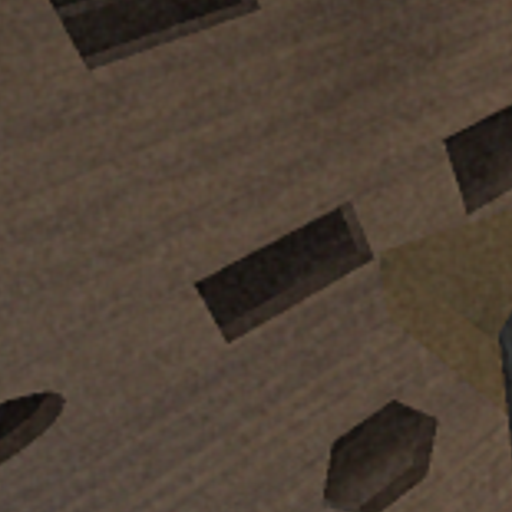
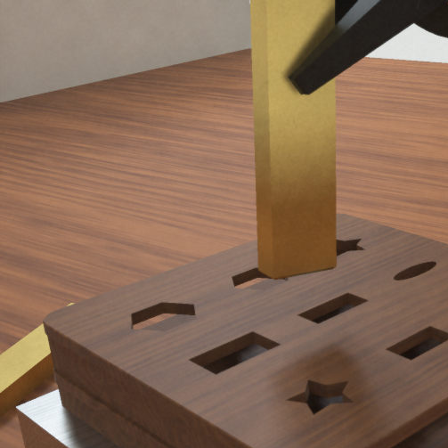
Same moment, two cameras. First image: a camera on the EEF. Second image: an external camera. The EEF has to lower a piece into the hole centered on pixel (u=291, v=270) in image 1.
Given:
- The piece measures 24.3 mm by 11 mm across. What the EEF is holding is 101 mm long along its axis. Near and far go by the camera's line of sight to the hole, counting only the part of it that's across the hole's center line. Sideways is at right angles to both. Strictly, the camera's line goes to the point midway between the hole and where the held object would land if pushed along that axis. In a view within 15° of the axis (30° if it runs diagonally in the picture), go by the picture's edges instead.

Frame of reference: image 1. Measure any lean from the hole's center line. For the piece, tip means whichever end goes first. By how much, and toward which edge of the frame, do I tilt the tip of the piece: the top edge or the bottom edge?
6° toward the bottom edge
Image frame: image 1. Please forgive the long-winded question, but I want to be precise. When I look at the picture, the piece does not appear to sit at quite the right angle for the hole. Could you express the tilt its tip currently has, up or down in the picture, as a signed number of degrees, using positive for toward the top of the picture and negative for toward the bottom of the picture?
+6°
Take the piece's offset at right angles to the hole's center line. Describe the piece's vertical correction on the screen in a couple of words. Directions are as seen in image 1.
Move it down
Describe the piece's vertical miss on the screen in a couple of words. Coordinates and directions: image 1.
Too far up
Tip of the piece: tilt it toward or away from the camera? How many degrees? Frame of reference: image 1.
Toward, 2°
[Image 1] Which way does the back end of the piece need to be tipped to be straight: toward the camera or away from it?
The back end needs to be tipped away from the camera.
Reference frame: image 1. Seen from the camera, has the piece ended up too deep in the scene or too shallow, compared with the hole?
Too deep
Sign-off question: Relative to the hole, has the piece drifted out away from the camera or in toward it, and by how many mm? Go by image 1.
Out away from the camera, 7.4 mm
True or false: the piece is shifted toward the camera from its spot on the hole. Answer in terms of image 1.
False
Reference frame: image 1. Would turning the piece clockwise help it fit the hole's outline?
No.
